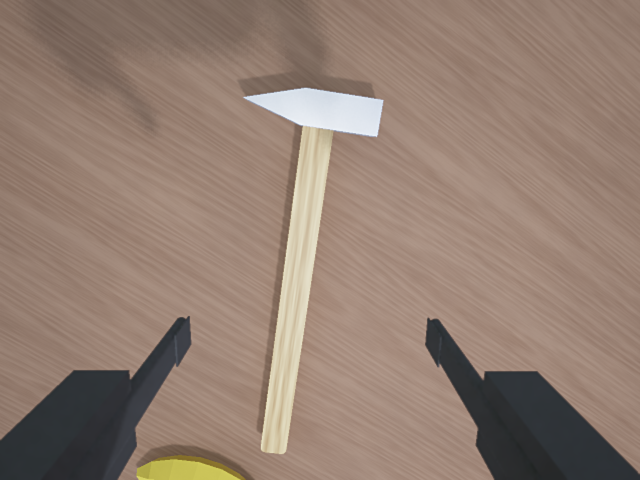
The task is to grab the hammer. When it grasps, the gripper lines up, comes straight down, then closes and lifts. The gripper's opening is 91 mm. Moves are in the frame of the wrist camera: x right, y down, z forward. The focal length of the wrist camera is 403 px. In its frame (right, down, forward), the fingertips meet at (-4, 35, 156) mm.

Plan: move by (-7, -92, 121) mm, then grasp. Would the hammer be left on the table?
No.
